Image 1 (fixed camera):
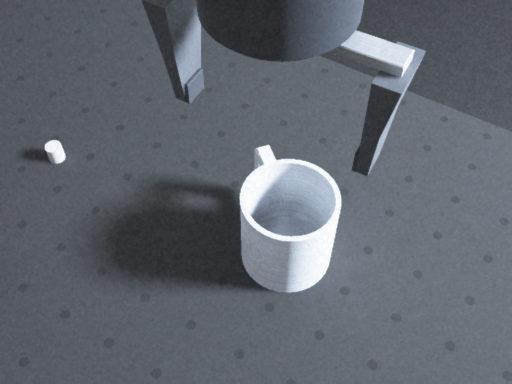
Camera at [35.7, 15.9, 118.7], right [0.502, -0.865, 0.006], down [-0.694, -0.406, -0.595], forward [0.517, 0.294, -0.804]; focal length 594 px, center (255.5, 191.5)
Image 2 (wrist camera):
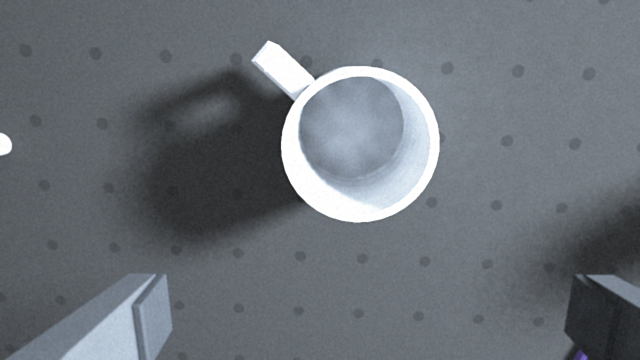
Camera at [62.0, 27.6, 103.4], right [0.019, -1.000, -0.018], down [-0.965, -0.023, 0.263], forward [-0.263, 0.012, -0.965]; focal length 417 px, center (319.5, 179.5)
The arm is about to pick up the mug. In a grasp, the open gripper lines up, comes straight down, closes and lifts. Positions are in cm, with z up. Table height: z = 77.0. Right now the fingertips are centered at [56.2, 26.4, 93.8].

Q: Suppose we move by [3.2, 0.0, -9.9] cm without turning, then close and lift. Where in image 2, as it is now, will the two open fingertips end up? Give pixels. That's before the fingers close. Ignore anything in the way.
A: [242, 125] and [462, 124]

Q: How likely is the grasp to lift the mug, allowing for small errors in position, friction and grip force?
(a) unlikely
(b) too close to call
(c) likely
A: c

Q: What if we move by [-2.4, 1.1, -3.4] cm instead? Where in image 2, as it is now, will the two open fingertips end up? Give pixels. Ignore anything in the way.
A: [179, 308] and [471, 310]

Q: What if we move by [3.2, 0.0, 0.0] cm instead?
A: [160, 184] and [591, 183]

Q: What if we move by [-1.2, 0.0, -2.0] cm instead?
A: [195, 301] and [525, 303]

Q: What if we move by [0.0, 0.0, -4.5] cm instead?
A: [215, 233] and [497, 233]

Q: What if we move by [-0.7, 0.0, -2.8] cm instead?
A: [202, 273] and [515, 274]
